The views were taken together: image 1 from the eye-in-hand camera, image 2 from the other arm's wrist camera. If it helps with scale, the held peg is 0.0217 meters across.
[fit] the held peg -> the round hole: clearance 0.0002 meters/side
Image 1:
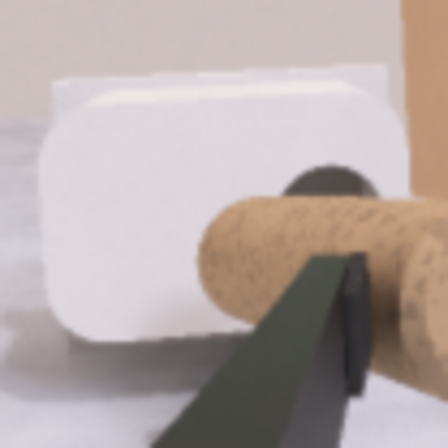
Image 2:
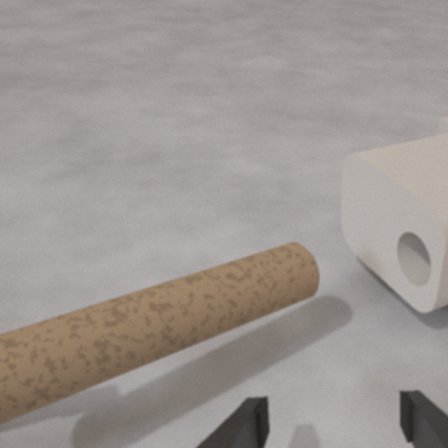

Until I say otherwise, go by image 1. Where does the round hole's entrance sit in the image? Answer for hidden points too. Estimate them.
(330, 219)
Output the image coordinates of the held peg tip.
(259, 258)
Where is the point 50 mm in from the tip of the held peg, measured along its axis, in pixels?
(338, 274)
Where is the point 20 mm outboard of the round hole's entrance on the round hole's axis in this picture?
(338, 233)
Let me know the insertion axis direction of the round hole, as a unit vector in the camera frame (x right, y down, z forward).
[-0.23, -0.05, 0.97]
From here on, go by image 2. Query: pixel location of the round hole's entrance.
(413, 259)
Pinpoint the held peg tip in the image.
(304, 268)
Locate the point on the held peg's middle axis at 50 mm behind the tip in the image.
(181, 313)
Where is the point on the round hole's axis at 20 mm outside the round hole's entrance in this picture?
(370, 273)
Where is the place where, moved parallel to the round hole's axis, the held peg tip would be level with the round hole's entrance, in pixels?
(391, 242)
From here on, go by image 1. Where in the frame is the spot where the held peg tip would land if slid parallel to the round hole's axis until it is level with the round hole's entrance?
(253, 225)
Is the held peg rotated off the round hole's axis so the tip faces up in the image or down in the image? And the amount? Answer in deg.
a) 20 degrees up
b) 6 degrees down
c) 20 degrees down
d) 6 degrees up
b
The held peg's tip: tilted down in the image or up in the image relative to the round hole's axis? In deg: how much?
down, 6 degrees
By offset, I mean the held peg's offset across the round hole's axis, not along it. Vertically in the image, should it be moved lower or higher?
Higher
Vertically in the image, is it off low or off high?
Low
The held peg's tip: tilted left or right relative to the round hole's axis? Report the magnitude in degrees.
left, 11 degrees
